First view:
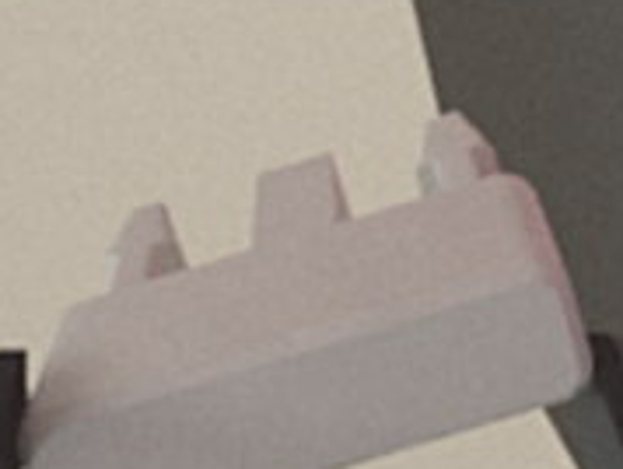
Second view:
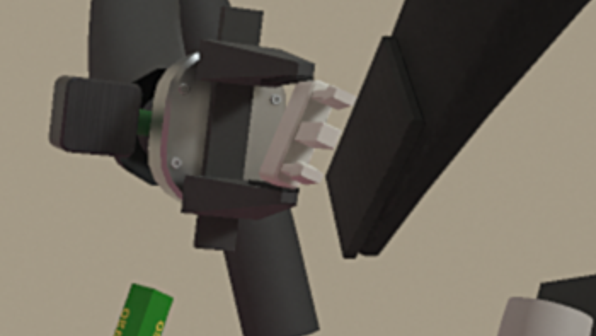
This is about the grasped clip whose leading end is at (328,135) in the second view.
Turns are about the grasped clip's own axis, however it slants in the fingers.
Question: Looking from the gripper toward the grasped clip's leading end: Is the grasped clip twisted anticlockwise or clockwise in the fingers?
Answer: anticlockwise
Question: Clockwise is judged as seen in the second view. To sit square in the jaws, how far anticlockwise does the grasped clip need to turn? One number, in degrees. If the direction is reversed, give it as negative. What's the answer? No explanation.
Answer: 17
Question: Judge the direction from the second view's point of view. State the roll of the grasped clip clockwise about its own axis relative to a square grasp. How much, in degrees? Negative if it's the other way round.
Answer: 17
